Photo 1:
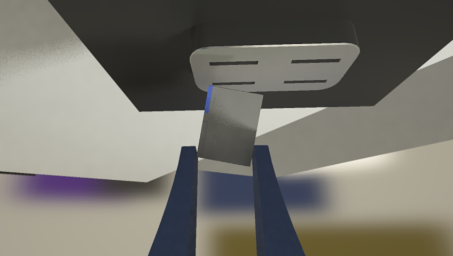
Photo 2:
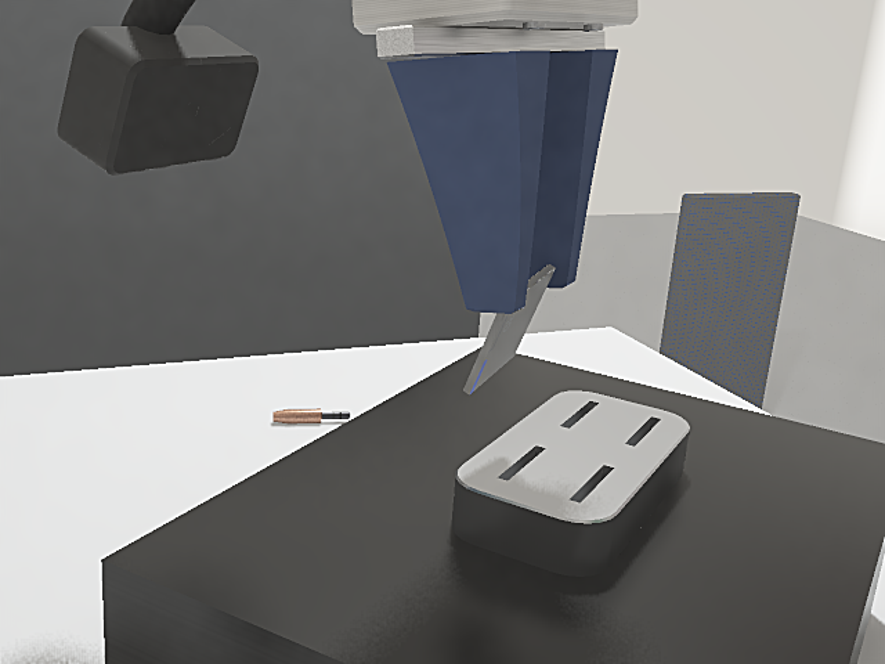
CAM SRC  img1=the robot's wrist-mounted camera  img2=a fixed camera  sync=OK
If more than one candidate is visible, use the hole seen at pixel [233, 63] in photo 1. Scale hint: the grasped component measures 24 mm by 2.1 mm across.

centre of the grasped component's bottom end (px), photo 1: (236, 90)
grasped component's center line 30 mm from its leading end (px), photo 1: (224, 157)
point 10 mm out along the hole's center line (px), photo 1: (234, 80)
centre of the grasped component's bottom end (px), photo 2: (489, 373)
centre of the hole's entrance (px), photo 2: (522, 462)
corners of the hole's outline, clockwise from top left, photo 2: (497, 477), (536, 445), (546, 448), (507, 480)
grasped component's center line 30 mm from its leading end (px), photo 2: (527, 288)
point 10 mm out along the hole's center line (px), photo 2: (526, 428)
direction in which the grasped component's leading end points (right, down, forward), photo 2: [-0.30, 0.73, 0.61]
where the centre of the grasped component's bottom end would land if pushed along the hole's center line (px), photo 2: (482, 450)
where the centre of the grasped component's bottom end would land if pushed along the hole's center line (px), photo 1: (234, 47)
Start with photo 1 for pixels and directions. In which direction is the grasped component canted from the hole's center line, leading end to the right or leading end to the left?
right
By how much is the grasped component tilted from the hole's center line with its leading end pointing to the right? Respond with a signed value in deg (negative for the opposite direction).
12
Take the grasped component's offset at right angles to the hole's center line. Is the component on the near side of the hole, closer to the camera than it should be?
Yes
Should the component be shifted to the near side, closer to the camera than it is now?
No
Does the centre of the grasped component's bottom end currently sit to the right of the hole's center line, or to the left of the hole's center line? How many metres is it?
right, 0.0007 m
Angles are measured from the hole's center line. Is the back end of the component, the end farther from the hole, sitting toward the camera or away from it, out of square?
Away from it
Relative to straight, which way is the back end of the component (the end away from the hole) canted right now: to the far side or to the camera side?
Far side
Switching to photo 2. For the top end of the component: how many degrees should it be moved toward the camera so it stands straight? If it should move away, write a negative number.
-20°
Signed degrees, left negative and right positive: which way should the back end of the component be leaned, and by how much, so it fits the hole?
-15°
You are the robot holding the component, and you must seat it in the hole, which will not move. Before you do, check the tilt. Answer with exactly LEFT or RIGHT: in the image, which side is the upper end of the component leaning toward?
RIGHT
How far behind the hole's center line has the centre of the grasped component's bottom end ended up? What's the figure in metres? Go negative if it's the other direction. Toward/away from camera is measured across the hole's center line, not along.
0.0052
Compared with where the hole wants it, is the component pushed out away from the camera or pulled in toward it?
Pushed out
